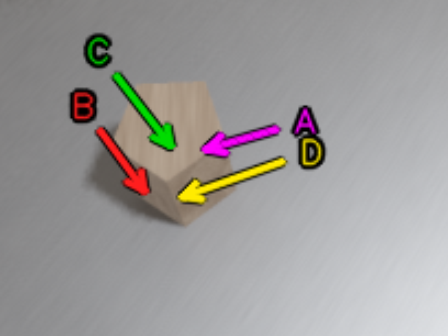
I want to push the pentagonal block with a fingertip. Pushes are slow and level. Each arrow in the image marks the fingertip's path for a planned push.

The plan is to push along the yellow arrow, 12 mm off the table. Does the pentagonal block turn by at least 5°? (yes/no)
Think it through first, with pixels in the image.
The push goes from [282, 161] to [182, 196].
In the image, it goes mostly left.
The center of mass is at [178, 152]. Projected to the push's height, it's at [182, 163].
The push's line passes below the center of mass.
Pushing left, below the center of mass, turns it clockwise.
Answer: yes
